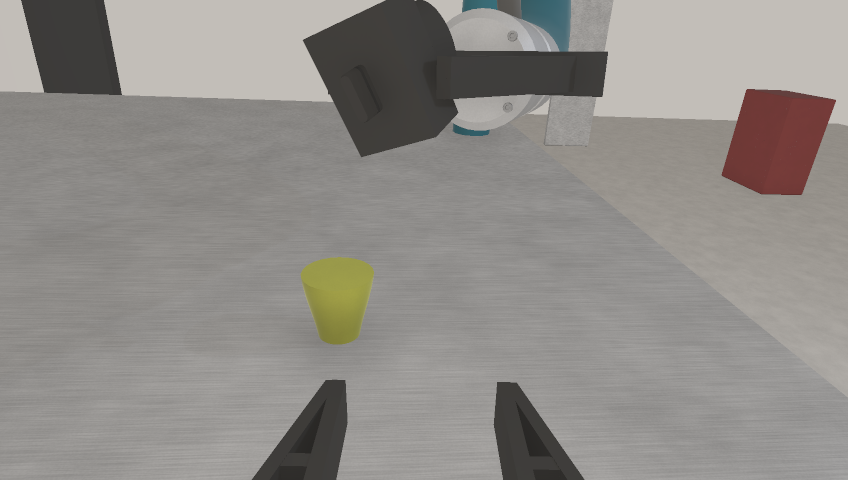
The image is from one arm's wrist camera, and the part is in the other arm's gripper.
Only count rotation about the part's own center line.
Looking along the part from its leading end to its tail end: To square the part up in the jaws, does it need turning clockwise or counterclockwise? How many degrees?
Clockwise, 19°

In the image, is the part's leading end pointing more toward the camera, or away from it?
Toward
